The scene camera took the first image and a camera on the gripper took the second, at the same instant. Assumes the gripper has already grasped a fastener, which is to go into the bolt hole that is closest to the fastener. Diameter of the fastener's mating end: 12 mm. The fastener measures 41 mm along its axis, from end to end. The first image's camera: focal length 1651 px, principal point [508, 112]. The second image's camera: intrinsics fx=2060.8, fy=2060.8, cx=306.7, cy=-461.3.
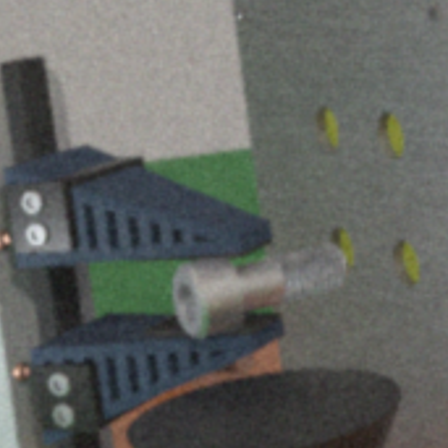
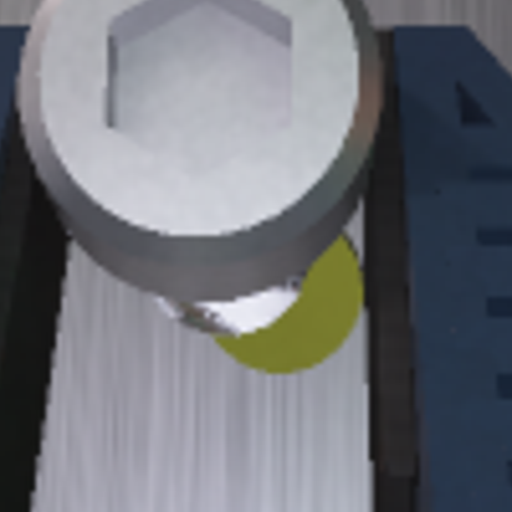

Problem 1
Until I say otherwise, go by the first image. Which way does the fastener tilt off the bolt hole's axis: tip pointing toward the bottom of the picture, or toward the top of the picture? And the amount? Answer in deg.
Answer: 0 degrees
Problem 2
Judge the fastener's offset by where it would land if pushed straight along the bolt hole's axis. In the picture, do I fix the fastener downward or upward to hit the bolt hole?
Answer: Fix it downward in the picture.
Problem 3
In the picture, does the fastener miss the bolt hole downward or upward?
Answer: It misses upward in the picture.
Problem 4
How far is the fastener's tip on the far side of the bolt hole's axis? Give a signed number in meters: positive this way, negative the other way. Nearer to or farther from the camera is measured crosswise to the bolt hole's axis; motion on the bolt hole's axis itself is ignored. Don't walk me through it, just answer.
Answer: 0.0003
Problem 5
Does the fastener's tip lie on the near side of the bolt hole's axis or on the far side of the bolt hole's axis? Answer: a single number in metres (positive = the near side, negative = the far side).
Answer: -0.0003
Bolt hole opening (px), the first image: [406, 263]
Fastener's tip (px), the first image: [336, 266]
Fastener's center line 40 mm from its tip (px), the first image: [191, 301]
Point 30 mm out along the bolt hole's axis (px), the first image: [303, 289]
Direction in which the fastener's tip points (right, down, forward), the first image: [0.81, -0.16, 0.56]
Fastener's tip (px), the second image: [226, 246]
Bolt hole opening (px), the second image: [280, 284]
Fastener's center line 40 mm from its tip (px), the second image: [200, 77]
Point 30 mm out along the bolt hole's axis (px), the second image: [278, 190]
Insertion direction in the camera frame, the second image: [-0.01, 0.51, 0.86]
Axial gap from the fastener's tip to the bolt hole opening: 0.0194 m
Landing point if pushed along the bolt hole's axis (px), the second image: [233, 301]
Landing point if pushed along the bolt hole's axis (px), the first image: [401, 249]
